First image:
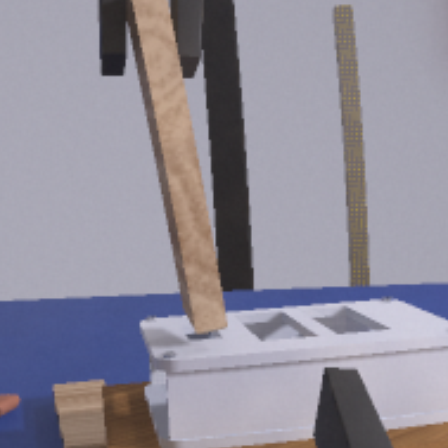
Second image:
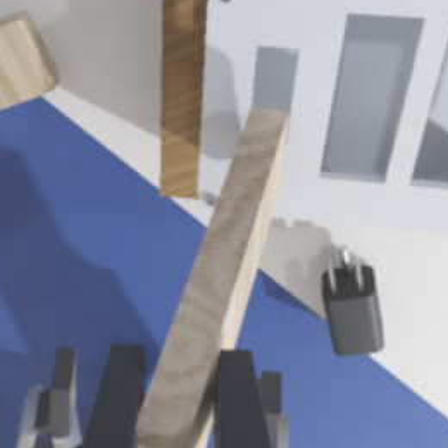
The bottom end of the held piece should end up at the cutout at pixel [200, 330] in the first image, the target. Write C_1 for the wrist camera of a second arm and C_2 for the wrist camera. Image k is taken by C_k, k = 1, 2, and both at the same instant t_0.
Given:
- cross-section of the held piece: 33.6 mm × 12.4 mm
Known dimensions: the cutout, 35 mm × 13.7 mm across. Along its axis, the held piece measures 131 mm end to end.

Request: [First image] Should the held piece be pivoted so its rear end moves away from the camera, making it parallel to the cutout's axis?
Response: yes
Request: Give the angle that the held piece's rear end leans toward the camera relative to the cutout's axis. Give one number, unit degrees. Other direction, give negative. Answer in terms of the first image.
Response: 7
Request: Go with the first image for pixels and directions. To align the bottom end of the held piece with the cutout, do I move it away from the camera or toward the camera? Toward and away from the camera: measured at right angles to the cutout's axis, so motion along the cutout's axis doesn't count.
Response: away
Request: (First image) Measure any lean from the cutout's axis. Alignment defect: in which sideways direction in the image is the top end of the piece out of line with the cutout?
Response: Left
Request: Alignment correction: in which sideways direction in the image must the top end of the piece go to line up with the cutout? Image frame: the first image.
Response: Right
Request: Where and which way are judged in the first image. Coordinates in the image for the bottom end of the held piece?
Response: [204, 320]
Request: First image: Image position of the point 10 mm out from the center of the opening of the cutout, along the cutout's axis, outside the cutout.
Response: [198, 307]
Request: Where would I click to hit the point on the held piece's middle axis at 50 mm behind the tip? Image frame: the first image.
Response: [182, 198]
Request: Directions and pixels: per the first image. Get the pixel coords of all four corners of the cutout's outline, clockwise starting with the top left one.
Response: [179, 324], [209, 322], [223, 337], [189, 340]
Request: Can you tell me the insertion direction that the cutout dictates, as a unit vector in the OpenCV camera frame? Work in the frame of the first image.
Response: [0.08, 0.98, 0.18]
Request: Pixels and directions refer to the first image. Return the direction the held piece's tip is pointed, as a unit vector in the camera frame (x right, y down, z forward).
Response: [0.20, 0.94, 0.29]
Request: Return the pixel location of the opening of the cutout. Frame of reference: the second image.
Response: [272, 97]
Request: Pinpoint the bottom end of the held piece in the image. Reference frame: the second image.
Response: [266, 149]
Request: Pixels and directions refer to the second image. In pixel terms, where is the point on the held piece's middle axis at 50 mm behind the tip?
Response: [234, 248]
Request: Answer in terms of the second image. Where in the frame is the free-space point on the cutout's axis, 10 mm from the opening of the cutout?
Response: [270, 111]
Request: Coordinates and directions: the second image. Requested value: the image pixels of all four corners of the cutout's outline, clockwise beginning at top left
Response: [256, 45], [299, 48], [286, 144], [247, 141]
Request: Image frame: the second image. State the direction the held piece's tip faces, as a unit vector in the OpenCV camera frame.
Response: [0.29, -0.72, 0.62]
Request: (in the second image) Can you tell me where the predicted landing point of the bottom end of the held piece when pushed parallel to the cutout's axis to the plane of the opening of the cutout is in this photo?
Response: [267, 138]
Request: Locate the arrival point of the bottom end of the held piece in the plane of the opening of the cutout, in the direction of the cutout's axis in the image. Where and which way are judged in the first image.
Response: [206, 338]
